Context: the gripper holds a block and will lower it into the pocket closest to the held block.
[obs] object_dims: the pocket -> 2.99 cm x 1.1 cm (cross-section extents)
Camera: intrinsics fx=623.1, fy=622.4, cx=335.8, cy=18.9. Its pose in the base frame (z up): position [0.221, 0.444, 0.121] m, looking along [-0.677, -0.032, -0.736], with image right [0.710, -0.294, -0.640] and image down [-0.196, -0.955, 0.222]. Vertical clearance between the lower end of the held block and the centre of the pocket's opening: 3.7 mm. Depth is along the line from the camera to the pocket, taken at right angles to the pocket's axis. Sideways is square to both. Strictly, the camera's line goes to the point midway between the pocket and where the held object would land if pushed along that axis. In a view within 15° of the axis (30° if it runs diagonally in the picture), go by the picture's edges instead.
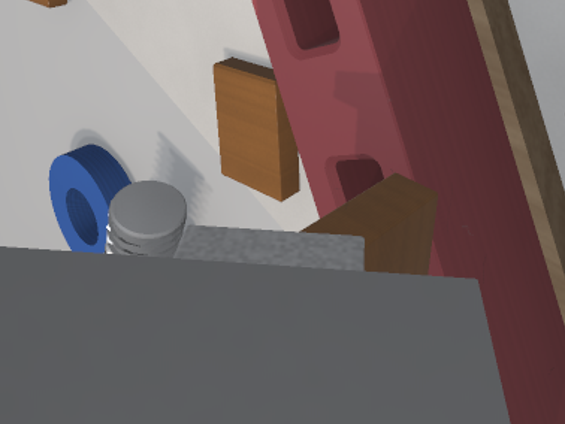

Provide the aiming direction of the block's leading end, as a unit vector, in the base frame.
[0.00, -0.05, -1.00]

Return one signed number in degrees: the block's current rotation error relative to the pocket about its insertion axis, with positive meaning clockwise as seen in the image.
25.4

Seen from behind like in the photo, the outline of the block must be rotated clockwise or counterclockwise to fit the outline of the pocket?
counterclockwise

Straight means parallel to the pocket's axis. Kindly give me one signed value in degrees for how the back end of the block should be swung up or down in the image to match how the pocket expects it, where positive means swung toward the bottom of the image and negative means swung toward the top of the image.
+2.2°

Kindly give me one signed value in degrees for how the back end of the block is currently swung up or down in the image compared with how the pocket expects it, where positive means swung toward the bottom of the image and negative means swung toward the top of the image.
-2.2°

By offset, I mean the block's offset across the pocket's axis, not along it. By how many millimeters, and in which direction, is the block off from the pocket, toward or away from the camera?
9.5 mm toward the camera

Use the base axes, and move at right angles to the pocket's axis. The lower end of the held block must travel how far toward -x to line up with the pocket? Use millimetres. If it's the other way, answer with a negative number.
10.9

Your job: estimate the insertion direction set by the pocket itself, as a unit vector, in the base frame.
[0.00, 0.00, -1.00]

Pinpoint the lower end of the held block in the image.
x=410, y=253

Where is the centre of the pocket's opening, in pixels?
x=374, y=241

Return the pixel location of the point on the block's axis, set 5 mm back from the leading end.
x=392, y=267

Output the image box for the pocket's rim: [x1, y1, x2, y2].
[328, 161, 422, 323]

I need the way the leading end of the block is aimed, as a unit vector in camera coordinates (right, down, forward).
[0.65, -0.18, 0.74]

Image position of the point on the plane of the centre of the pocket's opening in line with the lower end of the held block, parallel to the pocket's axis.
x=422, y=242
